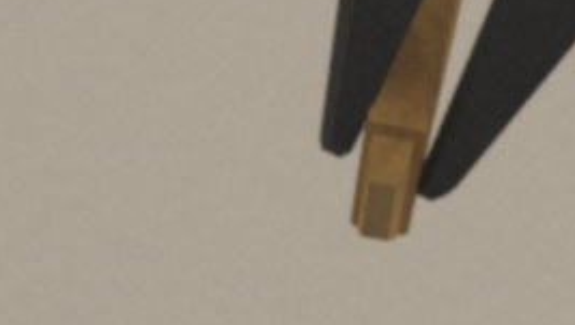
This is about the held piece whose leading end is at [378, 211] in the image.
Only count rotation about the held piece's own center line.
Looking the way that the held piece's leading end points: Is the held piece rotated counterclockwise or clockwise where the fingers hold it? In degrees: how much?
Clockwise, 19°
